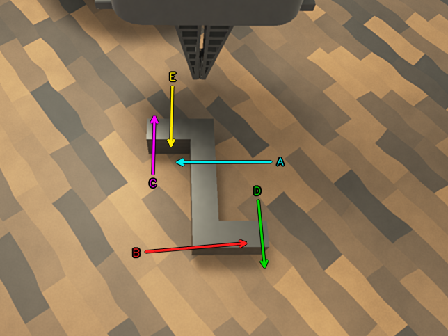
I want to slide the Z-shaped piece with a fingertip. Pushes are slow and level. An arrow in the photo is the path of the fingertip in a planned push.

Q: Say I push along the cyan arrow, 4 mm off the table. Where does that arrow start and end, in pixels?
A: From [270, 161] to [177, 162]

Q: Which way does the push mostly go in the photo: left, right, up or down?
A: left

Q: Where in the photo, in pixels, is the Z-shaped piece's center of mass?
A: [202, 184]

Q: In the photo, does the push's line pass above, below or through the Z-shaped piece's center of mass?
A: Above it

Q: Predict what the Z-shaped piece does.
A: It slides, and turns counterclockwise by about 35° (seen from above).
